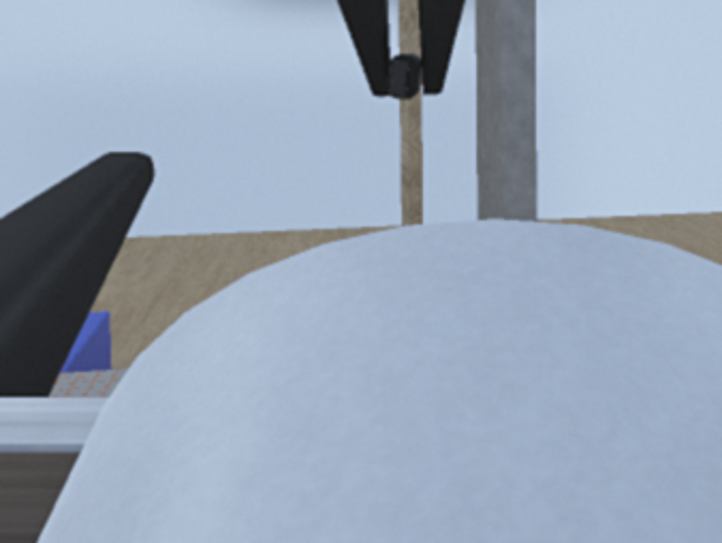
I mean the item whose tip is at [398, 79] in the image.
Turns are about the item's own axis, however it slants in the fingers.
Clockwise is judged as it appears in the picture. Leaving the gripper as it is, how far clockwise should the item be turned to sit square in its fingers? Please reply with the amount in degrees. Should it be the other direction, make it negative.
-8
